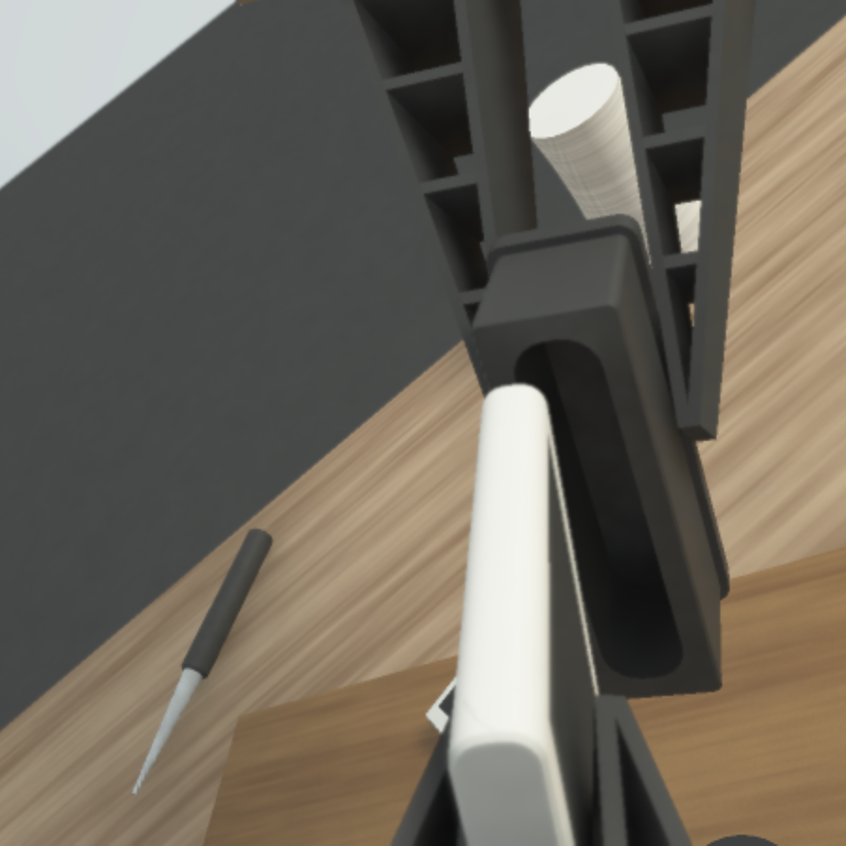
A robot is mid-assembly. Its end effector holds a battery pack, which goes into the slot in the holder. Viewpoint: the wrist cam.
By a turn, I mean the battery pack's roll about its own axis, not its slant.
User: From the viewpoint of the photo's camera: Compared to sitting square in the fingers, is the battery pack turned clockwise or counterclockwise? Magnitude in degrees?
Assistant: Counterclockwise, 9.0 degrees

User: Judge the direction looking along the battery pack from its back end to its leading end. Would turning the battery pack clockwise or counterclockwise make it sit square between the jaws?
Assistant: Clockwise
